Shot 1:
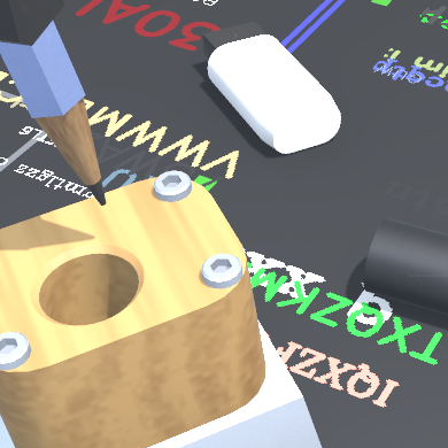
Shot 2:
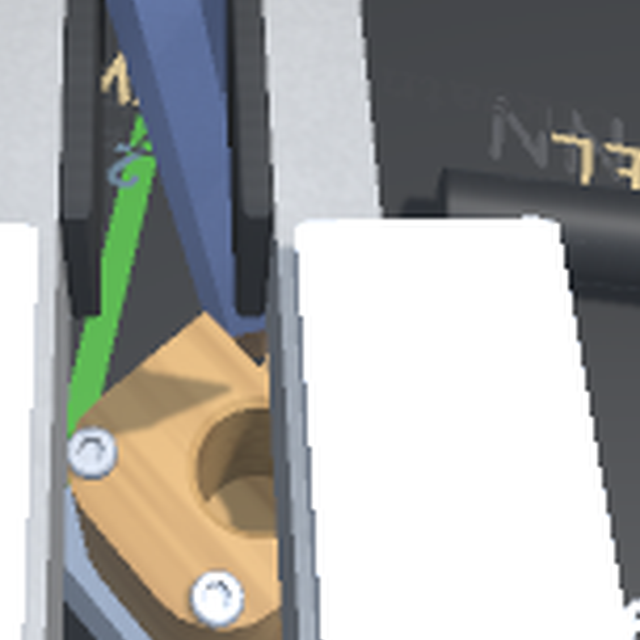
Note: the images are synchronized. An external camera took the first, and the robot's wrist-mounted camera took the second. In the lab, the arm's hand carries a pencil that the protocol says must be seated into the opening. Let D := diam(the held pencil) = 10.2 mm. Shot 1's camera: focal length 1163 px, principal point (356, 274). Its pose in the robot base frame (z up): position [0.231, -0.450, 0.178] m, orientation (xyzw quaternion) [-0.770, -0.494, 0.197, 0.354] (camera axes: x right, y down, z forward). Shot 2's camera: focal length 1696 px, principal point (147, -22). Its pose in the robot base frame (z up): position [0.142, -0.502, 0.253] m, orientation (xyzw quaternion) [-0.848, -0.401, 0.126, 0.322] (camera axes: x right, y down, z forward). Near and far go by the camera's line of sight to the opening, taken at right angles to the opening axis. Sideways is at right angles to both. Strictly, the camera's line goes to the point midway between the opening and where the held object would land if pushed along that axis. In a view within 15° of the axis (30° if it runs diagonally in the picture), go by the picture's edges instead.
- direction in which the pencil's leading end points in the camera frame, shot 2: [0.14, 0.53, 0.84]

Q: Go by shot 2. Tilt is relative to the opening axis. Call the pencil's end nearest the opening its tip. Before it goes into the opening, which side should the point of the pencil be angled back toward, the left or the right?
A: It should be angled back toward the left.

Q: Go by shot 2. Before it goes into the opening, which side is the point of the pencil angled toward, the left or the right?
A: It's angled toward the right.
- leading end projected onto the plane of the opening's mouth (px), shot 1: (114, 241)
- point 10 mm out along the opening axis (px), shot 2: (260, 438)

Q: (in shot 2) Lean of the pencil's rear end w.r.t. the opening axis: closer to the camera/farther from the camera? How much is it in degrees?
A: 4° closer
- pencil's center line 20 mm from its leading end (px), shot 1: (61, 112)
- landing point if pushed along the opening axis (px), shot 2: (259, 388)
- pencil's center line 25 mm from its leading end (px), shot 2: (241, 290)

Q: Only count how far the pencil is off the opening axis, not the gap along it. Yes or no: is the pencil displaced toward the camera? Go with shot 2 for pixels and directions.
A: No
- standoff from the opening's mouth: 8.7 mm
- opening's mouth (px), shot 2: (259, 466)
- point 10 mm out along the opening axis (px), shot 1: (73, 240)
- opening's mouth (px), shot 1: (87, 283)
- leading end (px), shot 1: (103, 203)
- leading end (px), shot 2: (259, 362)

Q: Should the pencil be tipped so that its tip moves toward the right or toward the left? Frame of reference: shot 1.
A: Its tip should move toward the left.

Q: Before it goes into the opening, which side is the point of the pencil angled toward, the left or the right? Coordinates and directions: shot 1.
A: It's angled toward the right.

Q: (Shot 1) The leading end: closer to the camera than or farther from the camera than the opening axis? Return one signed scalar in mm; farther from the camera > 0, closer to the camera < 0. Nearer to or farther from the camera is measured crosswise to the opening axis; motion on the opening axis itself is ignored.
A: 8.5

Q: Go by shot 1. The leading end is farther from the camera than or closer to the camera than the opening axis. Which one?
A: farther
